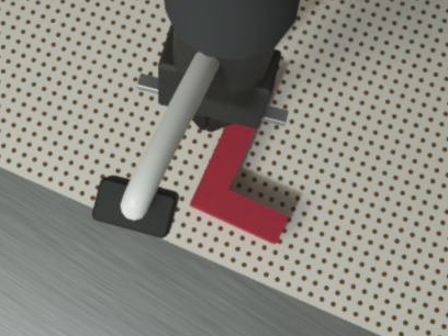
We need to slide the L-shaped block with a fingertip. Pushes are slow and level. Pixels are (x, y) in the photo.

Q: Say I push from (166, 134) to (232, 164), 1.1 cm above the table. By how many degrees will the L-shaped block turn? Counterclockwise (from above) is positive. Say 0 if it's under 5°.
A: 0
